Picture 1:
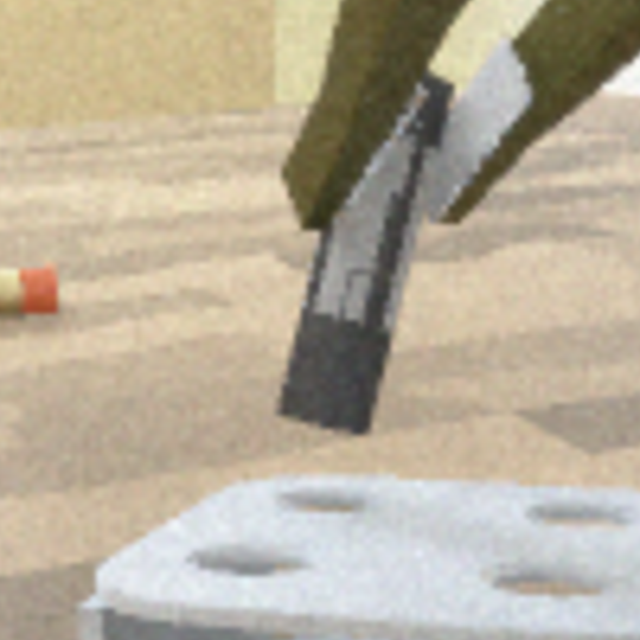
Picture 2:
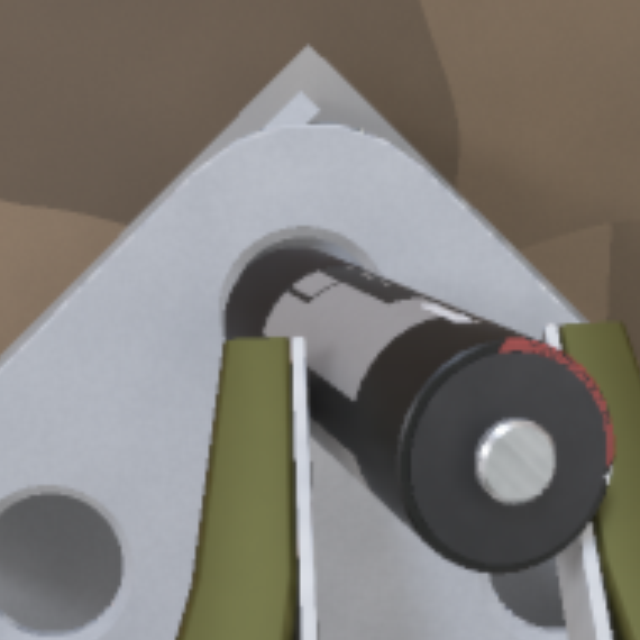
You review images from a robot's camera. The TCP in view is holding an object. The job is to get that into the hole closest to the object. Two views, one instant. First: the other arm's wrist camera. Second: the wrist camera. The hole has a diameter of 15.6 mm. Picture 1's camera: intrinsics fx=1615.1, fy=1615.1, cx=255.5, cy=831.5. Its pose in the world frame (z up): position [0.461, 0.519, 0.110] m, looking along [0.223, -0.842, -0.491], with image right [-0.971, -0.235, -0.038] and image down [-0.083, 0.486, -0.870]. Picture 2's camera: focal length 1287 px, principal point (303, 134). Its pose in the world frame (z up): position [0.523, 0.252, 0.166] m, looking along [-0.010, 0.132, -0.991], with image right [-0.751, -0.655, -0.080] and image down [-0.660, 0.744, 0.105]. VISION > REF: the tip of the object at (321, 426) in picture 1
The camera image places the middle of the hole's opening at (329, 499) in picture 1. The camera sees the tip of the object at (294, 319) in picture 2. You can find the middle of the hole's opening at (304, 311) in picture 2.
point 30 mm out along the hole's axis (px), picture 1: (332, 293)
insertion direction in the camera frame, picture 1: [0.00, 0.92, 0.39]
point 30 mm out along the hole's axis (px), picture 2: (304, 370)
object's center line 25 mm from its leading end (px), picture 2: (376, 372)
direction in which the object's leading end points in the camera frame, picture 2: [-0.27, -0.03, 0.96]
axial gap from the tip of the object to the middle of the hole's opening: 11.0 mm
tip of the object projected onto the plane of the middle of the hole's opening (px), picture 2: (295, 302)
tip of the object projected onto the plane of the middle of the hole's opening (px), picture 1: (321, 499)

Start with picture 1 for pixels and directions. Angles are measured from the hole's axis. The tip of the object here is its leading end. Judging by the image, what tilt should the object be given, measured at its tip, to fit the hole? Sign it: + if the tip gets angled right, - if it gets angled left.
13°

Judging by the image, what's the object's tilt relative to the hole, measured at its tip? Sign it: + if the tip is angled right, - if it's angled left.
-13°

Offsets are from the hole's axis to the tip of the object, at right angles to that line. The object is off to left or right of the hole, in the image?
Left

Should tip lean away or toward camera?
away

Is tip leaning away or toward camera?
toward
